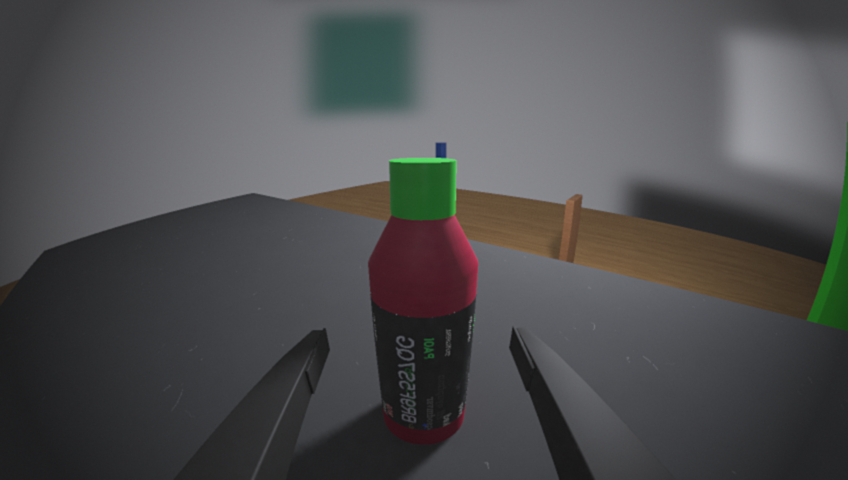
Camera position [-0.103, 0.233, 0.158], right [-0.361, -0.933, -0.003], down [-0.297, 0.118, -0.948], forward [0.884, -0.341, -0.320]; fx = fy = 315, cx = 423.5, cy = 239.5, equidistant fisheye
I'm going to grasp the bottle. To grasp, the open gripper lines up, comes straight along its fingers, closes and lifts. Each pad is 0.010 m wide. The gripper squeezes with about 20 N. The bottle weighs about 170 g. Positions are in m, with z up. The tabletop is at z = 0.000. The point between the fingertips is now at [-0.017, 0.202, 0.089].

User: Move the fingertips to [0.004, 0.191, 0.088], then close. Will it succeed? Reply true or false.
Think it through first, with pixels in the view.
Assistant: Open fingertips: [349, 310] and [503, 308]
Their height above the table: 0.088 m
Way in: clear.
The fingers overlap it by 0.008 m from their tips.
They only catch its edge, so the first finger pushes it aside.
Answer: false

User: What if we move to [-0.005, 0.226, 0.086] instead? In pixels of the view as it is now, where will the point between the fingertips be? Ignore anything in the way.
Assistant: [348, 341]

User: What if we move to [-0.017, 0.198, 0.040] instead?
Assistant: [429, 422]

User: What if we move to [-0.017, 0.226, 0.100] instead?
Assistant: [351, 327]

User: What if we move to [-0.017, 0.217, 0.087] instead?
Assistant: [380, 354]

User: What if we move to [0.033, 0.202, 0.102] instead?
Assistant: [382, 259]

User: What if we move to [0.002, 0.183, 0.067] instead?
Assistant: [444, 346]

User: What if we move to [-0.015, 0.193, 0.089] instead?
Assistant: [440, 332]

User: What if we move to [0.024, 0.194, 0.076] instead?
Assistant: [407, 311]
